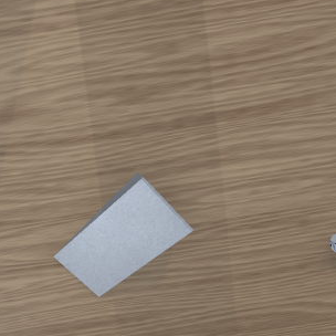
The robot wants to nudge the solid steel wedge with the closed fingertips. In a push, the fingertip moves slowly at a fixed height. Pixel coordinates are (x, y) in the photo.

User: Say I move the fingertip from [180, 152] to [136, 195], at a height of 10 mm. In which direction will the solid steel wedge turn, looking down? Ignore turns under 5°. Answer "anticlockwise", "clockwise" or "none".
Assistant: anticlockwise
